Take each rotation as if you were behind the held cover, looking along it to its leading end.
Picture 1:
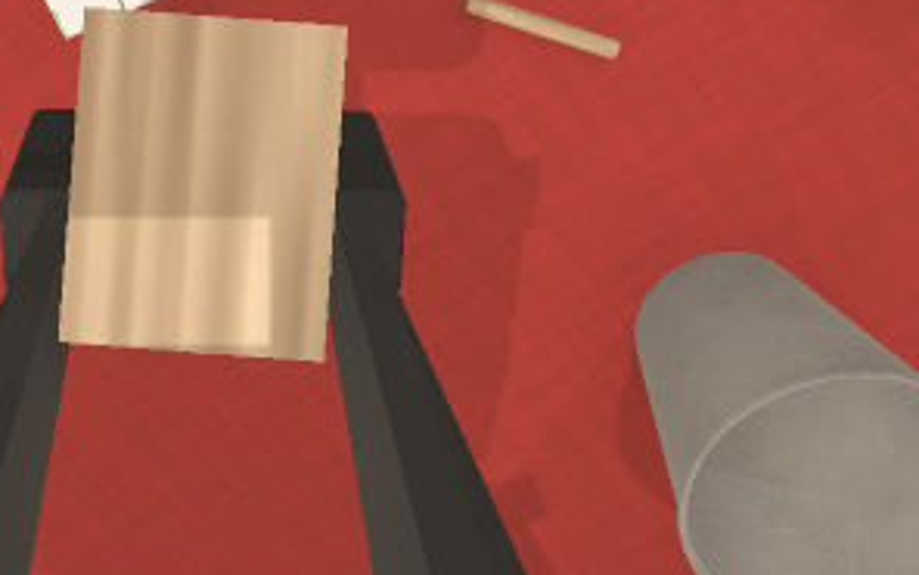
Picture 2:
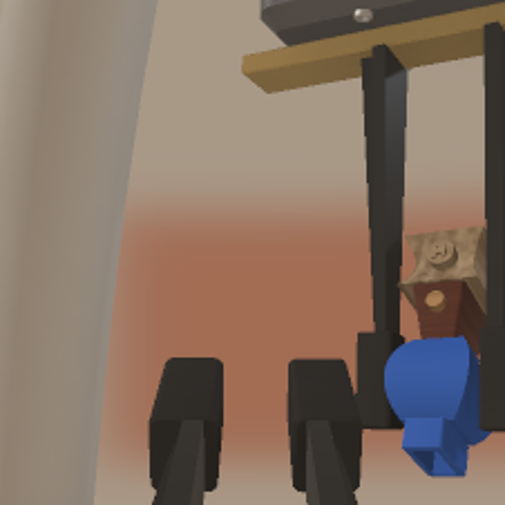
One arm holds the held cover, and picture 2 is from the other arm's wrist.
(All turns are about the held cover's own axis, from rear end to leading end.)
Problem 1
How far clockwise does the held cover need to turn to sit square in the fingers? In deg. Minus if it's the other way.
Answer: -4.0

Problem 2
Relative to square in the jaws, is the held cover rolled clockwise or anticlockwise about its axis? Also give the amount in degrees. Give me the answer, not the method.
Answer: clockwise, 4.0 deg
